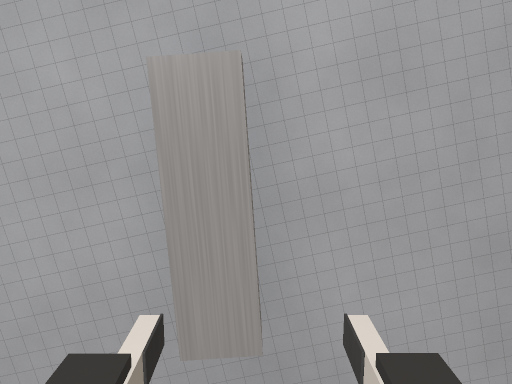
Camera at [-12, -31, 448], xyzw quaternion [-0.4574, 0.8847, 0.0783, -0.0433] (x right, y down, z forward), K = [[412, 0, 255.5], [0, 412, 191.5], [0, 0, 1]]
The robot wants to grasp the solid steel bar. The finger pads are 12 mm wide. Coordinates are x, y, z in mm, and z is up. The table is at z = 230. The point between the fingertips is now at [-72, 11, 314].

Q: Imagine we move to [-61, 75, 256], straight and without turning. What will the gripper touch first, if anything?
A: The solid steel bar

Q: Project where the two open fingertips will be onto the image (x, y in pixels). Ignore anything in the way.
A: [74, 322] and [200, 321]

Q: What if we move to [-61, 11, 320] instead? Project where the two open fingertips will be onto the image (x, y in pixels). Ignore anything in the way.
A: [139, 312] and [328, 312]

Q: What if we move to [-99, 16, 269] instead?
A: [211, 330] and [346, 330]

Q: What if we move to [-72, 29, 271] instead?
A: [152, 303] and [289, 303]

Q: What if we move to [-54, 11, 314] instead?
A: [131, 288] and [314, 288]
